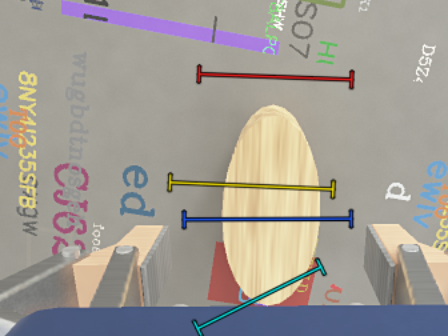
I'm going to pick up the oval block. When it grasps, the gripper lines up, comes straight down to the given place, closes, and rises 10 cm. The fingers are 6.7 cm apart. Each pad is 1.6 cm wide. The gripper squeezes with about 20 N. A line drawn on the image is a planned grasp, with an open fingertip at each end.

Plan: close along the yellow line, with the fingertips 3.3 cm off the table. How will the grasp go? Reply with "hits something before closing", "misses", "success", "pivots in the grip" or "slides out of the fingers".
success
